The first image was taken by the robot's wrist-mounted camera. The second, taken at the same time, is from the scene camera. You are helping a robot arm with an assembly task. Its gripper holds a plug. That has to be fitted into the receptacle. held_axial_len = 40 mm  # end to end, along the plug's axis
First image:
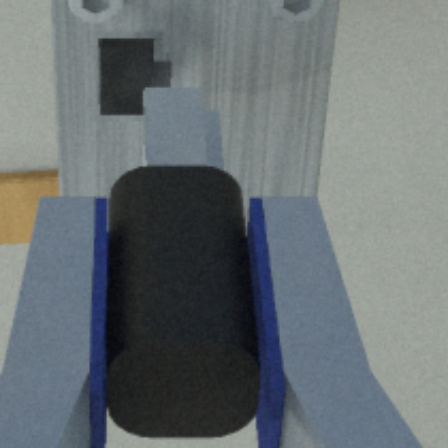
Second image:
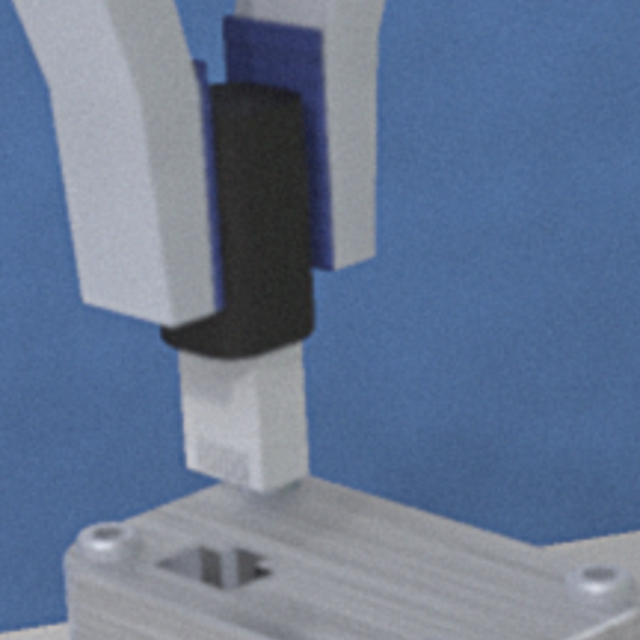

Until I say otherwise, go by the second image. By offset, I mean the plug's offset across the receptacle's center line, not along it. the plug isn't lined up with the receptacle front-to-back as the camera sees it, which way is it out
back, away from the camera

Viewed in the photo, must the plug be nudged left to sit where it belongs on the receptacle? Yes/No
Yes
